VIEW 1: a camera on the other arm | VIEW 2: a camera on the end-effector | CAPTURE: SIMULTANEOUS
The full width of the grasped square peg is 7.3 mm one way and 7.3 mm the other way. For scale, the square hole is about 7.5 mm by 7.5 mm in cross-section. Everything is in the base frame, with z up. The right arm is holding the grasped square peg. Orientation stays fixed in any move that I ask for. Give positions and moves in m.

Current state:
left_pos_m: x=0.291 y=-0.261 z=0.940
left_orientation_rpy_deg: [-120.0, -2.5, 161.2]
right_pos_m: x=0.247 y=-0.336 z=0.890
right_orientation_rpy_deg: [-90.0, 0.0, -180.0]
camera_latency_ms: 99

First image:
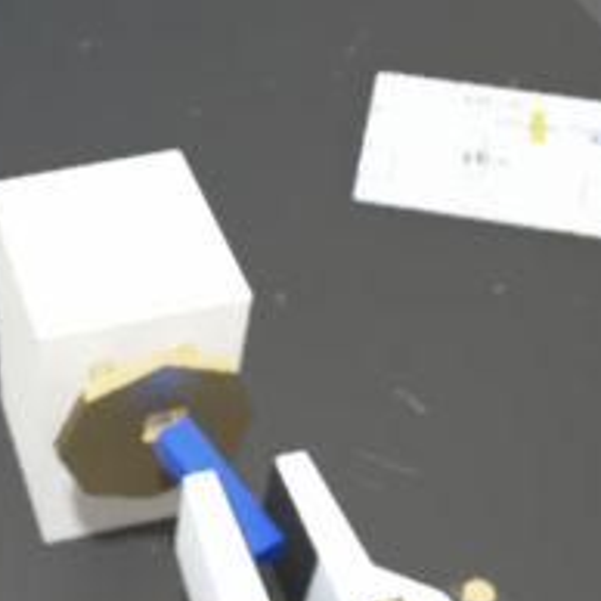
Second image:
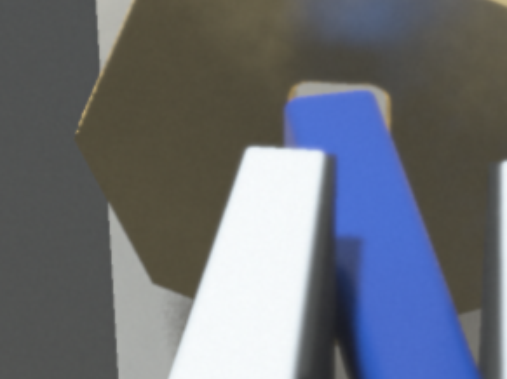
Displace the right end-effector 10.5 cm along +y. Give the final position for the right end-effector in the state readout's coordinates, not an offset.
x=0.247 y=-0.231 z=0.890
